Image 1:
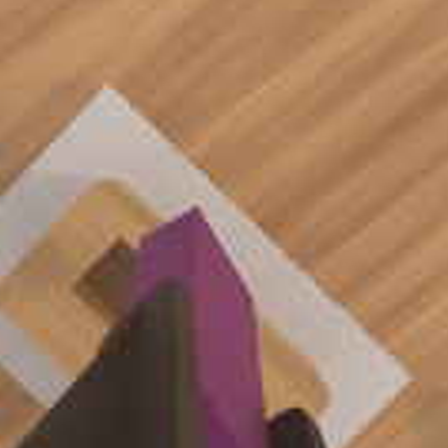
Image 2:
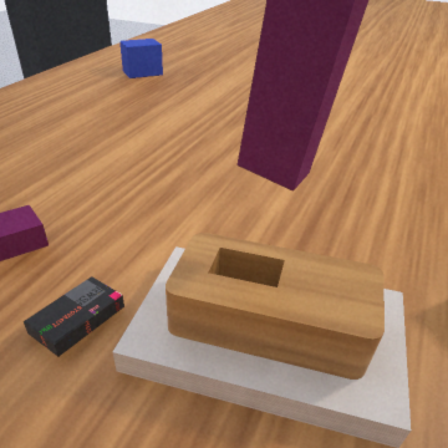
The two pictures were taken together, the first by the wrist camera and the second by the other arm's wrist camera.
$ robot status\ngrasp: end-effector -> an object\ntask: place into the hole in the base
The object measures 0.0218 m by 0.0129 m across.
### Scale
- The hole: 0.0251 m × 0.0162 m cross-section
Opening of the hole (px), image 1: (136, 301)
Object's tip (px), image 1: (197, 267)
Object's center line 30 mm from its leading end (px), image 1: (195, 314)
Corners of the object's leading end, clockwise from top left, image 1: (141, 237), (197, 204), (252, 296), (197, 327)
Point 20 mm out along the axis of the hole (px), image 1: (130, 314)
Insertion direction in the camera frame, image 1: [0.00, -0.13, 0.99]
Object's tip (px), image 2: (273, 170)
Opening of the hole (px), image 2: (247, 266)
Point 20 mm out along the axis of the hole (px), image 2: (252, 219)
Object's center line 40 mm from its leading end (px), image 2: (306, 43)
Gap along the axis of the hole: 29.8 mm
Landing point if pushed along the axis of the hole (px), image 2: (263, 241)
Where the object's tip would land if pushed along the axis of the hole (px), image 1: (198, 252)
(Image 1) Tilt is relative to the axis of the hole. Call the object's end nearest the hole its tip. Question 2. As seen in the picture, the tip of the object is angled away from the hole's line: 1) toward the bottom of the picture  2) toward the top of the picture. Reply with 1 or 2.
2
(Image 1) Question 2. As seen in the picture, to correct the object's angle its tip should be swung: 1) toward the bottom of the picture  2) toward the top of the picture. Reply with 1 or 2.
1
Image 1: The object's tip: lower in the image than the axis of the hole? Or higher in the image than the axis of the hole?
Higher
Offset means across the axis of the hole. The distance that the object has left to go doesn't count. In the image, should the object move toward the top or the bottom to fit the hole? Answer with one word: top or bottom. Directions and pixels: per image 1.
bottom
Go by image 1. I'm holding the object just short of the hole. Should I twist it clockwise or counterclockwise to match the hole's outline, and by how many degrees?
Counterclockwise, 16 degrees.
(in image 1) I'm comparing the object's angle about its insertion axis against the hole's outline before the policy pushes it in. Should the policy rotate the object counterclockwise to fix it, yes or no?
Yes.
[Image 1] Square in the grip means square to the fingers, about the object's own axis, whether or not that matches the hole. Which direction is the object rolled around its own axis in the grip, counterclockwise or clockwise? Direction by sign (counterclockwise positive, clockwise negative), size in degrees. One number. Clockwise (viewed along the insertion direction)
-13
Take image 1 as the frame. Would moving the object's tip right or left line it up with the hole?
Left
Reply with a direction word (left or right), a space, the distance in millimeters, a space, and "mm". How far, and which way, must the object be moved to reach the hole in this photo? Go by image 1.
left 13.9 mm
